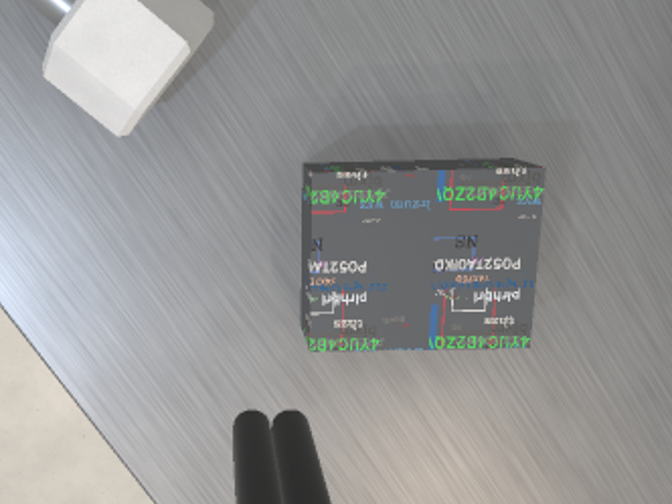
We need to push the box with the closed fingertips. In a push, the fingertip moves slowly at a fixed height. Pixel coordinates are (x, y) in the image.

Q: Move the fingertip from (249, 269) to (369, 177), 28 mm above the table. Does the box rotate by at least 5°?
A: Yes
